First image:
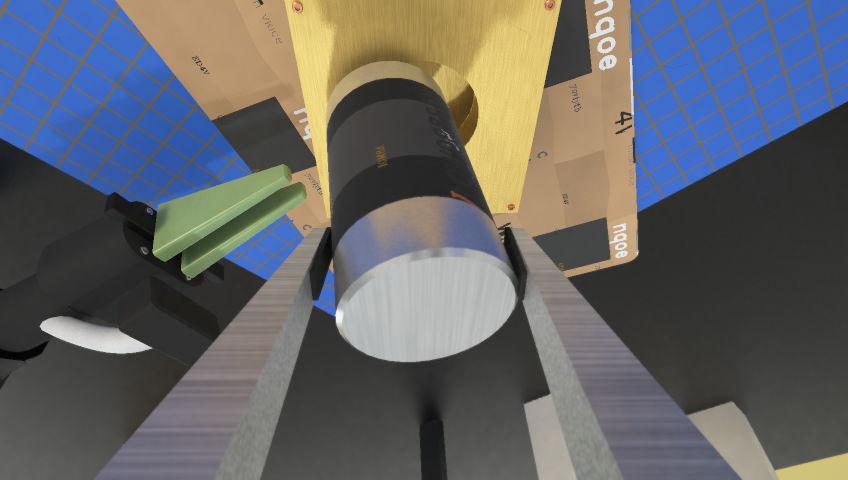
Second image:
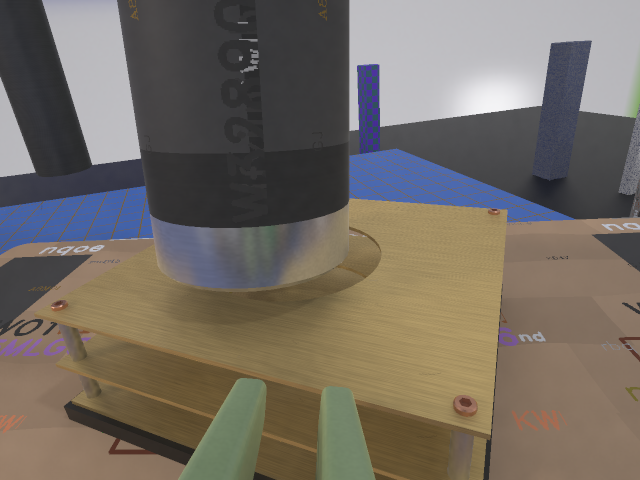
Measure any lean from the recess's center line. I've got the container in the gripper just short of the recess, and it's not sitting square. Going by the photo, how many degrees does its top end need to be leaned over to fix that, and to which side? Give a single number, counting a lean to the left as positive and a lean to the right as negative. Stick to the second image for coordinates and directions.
4°

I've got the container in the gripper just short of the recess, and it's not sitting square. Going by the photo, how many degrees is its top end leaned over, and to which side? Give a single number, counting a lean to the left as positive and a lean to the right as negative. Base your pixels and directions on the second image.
-4°

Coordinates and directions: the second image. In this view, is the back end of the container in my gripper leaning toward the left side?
No

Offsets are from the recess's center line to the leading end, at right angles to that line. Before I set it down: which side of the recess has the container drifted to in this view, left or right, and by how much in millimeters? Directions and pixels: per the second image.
Left, 14.4 millimeters

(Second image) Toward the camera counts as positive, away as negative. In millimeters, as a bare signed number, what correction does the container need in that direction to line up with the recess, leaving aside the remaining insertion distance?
-12.4

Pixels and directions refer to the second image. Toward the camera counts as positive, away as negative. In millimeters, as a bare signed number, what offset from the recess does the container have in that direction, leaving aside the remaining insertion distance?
12.4

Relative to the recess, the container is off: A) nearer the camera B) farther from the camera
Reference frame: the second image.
A

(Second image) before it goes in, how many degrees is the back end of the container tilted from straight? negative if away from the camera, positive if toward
-6°

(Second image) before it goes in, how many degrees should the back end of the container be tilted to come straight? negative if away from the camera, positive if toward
+6°
